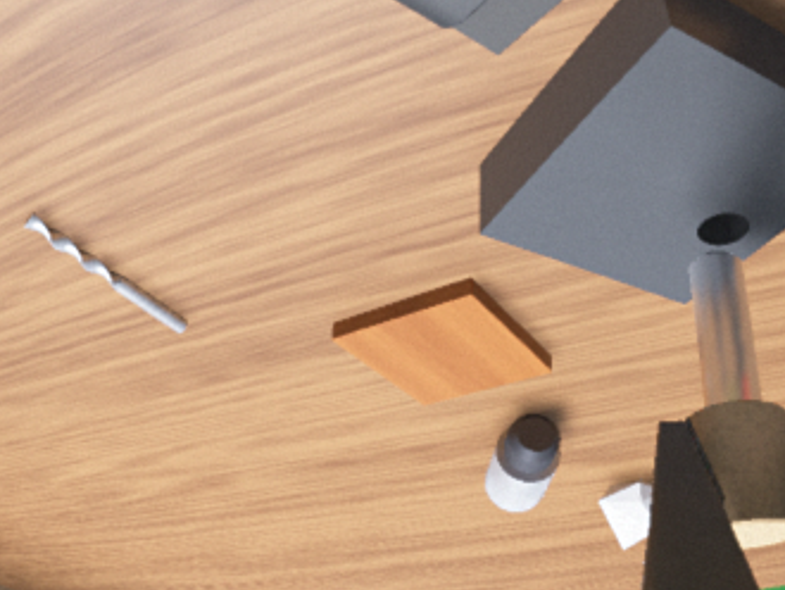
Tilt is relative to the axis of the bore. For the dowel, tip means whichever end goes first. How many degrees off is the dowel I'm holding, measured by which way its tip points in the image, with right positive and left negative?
2°

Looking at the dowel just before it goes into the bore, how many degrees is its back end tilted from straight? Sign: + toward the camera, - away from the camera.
-4°

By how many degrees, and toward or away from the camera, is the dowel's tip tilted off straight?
4 degrees, toward the camera.

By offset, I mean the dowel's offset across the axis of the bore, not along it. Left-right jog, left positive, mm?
-2.8 mm

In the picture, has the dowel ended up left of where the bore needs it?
Yes
